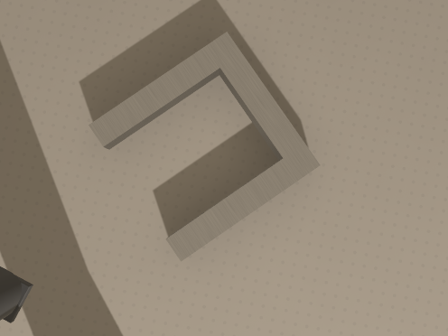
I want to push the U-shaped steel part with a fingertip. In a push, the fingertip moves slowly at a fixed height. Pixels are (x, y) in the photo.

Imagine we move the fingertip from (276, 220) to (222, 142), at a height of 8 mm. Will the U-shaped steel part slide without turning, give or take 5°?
Yes.
